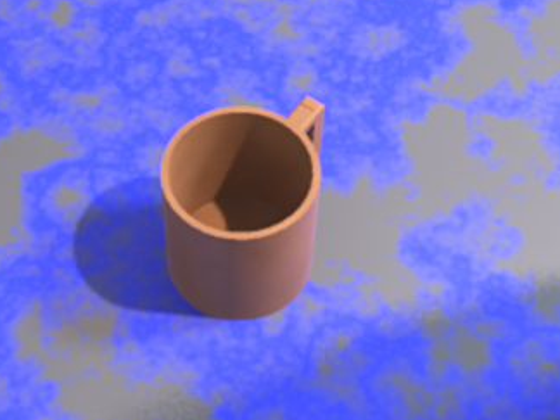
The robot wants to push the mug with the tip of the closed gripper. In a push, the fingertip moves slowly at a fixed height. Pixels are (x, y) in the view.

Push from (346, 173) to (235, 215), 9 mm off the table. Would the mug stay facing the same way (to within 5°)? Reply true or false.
false
